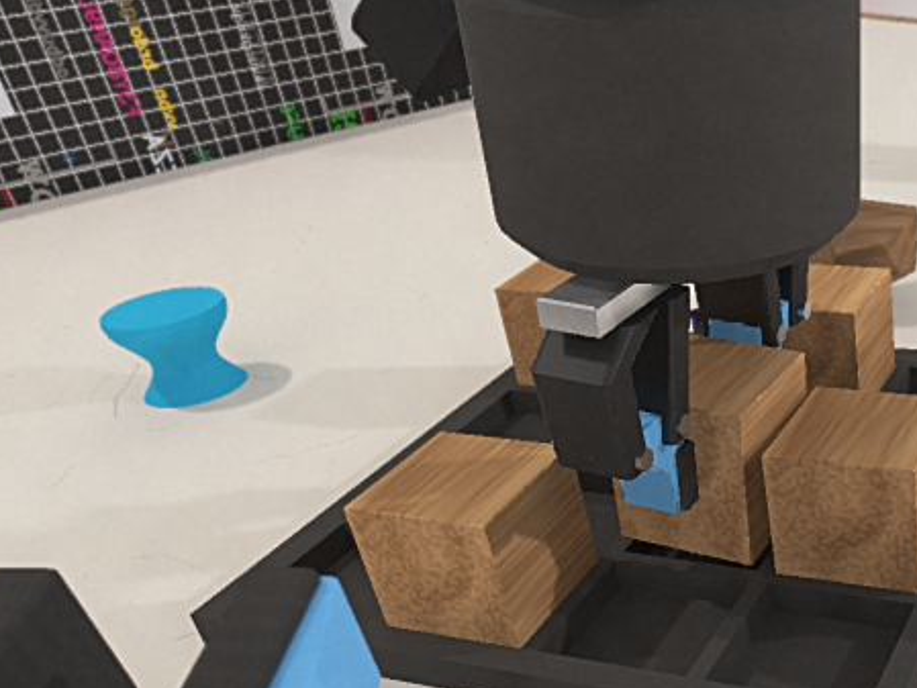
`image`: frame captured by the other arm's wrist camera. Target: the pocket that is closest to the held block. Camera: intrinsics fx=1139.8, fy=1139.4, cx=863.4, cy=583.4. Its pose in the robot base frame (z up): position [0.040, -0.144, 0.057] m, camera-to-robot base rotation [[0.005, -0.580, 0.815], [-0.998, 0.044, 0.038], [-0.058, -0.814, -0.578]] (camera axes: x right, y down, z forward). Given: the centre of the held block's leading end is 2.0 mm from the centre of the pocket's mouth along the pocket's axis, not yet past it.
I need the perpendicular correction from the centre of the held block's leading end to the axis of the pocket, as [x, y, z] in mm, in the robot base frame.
[-0.2, 0.2, 0.0]
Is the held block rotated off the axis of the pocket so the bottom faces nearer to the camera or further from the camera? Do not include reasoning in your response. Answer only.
Further
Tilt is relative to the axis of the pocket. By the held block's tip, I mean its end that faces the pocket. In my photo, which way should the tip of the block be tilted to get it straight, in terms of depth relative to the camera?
Toward the camera
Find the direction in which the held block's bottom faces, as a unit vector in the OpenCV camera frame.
[0.01, 0.80, 0.60]
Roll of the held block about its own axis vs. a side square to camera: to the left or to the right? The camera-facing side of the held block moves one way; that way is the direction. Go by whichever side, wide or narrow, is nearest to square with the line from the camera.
Left
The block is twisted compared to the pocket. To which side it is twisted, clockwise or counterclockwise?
Clockwise
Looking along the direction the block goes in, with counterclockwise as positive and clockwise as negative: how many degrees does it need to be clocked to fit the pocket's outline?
3°
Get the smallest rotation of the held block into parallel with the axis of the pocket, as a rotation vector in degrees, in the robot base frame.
[-3, 1, 0]
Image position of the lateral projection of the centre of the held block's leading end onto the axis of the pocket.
[717, 514]
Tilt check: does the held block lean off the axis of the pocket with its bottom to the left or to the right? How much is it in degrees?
3 degrees left
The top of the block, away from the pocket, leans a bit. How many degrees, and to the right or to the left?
3° to the right
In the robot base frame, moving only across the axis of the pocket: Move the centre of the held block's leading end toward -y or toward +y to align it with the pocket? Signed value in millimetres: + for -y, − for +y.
-0.2
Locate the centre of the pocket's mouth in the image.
[718, 522]
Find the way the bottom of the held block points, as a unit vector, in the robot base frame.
[0.02, 0.05, -1.00]
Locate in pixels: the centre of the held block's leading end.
[718, 514]
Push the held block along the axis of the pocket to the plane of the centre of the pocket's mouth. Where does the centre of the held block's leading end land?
[719, 521]
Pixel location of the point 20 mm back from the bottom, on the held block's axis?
[711, 440]
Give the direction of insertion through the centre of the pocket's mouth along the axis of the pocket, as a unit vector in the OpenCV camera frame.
[0.06, 0.81, 0.58]
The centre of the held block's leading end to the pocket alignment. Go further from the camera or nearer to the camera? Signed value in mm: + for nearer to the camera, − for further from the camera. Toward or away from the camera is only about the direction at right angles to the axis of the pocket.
+0.2
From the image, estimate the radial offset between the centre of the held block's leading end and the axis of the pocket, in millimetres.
0.3
